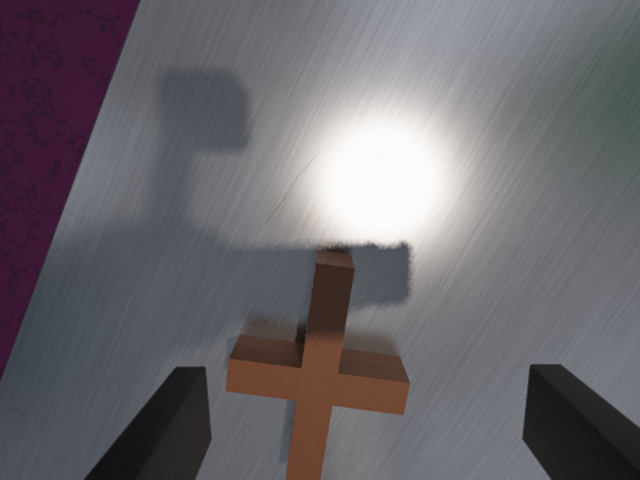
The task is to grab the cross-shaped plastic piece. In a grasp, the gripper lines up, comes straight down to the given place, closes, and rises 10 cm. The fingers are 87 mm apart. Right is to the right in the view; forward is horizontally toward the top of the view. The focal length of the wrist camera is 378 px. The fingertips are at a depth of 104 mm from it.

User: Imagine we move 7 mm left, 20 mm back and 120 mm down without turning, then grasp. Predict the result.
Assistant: It's held firmly, and lifts cleanly.

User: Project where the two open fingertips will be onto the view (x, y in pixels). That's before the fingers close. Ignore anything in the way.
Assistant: [259, 308] and [405, 307]
